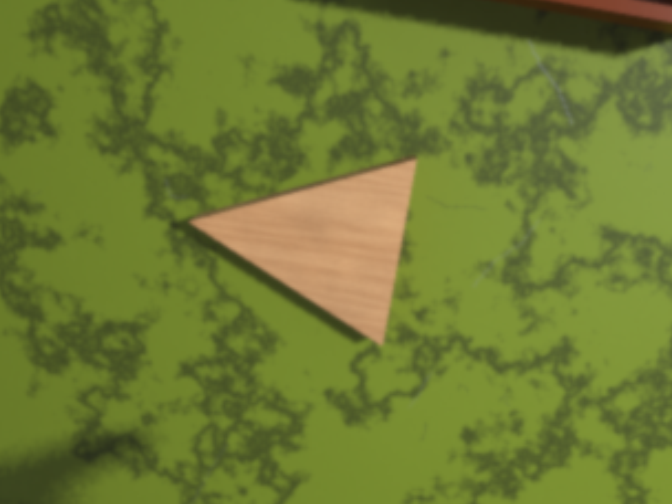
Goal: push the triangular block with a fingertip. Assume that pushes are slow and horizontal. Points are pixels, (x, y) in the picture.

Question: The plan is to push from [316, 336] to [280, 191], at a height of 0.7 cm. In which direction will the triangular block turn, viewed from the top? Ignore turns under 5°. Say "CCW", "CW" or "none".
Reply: CW
